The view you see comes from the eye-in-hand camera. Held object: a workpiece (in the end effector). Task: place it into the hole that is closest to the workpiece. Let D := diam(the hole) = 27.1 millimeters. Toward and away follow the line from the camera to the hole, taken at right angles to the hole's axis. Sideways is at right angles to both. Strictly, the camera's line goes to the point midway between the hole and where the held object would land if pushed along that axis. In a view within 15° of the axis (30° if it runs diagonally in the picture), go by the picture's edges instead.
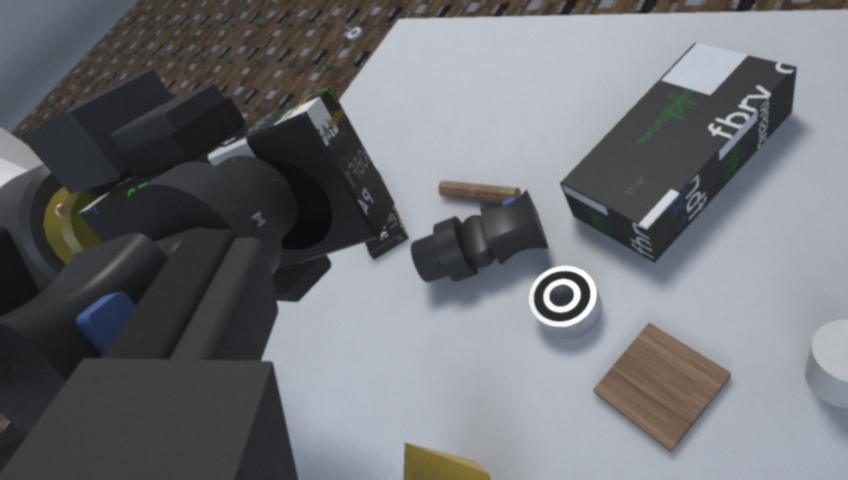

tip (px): (257, 197)
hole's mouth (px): (282, 207)
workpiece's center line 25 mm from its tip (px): (192, 248)
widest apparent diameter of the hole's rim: 105 px
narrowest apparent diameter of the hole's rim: 80 px
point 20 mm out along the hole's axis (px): (250, 250)
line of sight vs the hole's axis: 39°
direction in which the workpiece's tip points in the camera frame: [0.33, -0.52, 0.79]
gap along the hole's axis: 3.2 mm
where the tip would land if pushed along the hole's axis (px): (262, 191)
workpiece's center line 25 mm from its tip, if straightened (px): (209, 252)
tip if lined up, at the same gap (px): (278, 213)
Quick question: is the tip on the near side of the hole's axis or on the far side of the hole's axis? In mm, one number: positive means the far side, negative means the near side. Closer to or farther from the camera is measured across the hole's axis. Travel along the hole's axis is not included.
-0.3
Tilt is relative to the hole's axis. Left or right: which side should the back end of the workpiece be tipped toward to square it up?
Right
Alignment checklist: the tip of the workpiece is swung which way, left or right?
right
